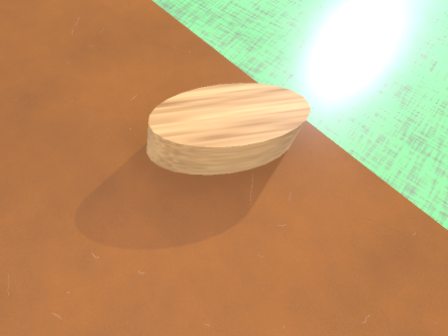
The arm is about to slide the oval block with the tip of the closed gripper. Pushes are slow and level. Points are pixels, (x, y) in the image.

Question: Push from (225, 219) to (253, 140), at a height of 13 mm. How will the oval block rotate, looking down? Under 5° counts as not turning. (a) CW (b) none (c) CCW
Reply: c
